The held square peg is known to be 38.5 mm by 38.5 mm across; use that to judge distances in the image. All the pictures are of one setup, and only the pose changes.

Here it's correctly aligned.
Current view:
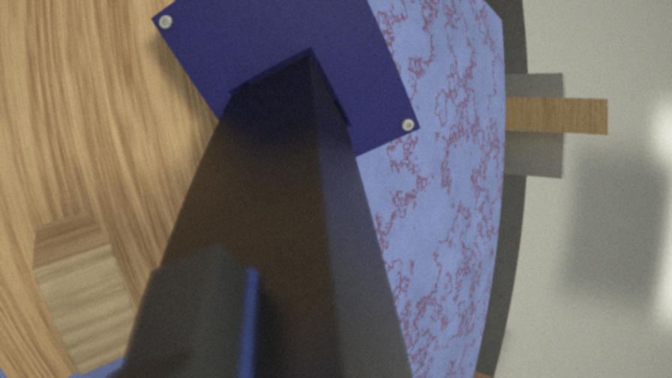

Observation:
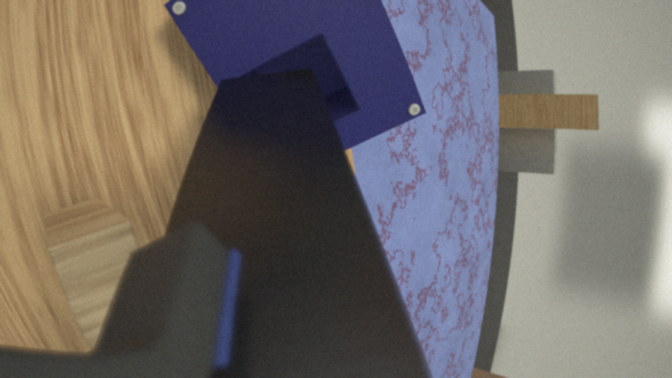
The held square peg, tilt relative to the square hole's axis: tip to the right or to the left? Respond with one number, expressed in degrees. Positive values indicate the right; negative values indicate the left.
-3

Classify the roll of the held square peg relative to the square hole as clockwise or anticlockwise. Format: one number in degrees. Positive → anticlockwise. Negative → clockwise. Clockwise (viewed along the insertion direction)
-23

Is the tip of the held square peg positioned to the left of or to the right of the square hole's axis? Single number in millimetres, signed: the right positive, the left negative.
-13.3

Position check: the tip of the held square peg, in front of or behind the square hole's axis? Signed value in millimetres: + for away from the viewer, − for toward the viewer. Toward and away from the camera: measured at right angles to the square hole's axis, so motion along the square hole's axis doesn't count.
6.2
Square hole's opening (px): (300, 94)

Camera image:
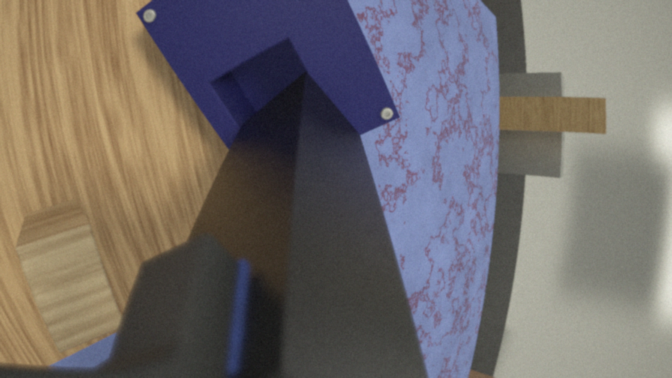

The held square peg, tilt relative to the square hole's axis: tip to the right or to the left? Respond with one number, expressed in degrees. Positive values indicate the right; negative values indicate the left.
3

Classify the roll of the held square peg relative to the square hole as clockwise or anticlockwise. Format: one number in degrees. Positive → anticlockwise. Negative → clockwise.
12

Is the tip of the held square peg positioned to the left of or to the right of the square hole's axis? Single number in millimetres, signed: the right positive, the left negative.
15.4

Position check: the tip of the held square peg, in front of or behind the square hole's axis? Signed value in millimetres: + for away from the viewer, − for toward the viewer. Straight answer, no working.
10.2
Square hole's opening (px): (269, 98)

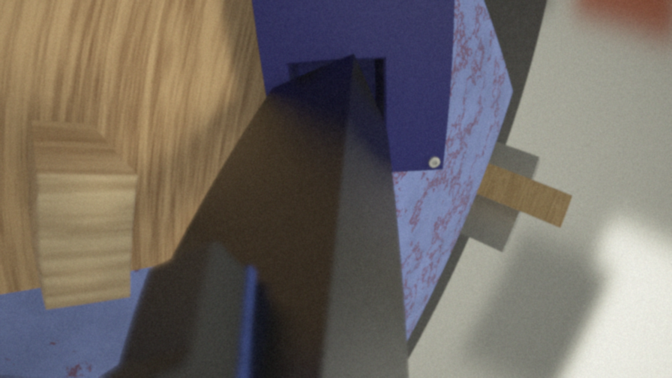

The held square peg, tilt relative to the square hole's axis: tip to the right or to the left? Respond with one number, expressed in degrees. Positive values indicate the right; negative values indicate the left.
5

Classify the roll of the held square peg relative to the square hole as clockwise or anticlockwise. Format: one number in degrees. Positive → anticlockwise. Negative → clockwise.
20

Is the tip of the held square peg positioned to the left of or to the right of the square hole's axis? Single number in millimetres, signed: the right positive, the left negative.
-3.4

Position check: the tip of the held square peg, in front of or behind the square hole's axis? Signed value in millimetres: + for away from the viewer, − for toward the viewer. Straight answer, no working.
0.3
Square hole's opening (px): (338, 105)

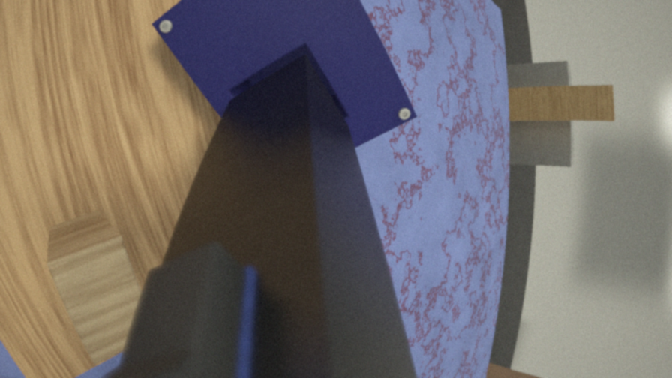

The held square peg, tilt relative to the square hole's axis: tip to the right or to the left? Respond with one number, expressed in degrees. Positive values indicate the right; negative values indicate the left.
0

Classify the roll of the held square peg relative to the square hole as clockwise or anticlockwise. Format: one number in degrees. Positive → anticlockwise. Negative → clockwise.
0

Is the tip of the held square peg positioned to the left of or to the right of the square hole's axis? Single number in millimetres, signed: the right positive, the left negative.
0.6

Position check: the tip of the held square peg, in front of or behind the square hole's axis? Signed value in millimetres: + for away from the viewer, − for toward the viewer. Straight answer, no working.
-0.1
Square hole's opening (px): (289, 103)

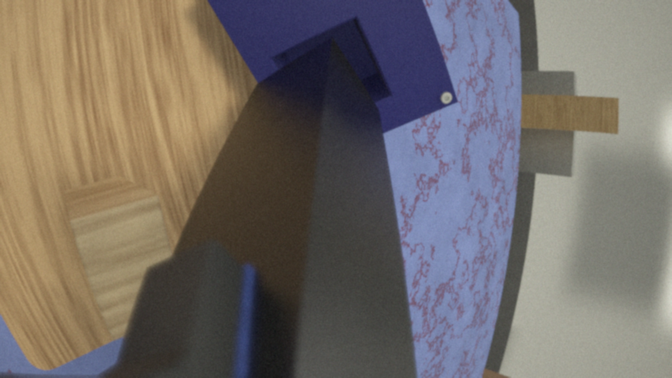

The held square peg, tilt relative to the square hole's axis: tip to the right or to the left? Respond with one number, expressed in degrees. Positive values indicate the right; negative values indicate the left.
5

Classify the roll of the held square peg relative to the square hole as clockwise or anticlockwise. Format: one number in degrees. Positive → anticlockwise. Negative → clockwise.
7

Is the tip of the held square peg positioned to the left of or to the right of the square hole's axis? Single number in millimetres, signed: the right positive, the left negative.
-7.5

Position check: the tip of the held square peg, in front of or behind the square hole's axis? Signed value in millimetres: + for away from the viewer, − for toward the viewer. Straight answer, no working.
3.9
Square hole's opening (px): (333, 77)

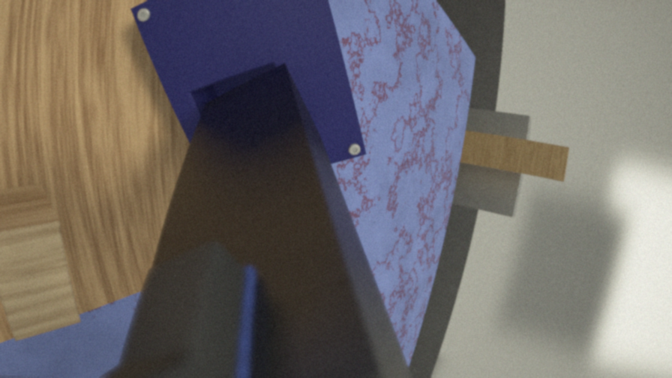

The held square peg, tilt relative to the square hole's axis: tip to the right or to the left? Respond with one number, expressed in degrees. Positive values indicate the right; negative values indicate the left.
-4

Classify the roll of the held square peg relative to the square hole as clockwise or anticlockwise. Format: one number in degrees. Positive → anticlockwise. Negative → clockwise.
8

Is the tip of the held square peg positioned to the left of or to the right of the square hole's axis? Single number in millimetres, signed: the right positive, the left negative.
8.6

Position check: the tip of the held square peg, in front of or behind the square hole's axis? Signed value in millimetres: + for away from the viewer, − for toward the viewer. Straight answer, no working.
-4.9
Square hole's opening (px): (245, 117)

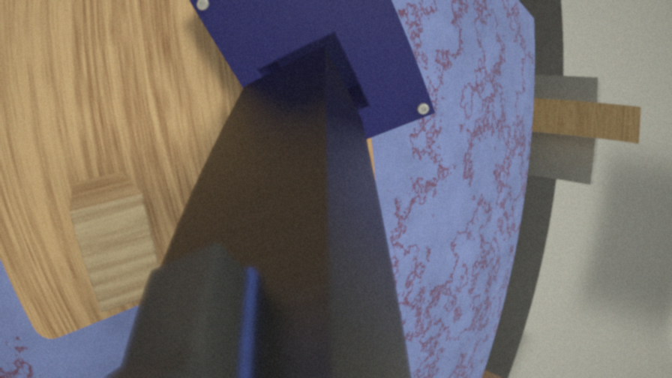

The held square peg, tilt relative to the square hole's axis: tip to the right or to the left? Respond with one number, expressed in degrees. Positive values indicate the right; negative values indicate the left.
-3

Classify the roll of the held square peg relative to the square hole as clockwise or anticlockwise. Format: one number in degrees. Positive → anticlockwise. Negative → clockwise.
0

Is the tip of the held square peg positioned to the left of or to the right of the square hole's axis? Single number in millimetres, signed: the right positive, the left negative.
-2.8

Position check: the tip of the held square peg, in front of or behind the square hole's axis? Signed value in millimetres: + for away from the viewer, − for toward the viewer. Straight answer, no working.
-0.4
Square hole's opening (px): (313, 88)
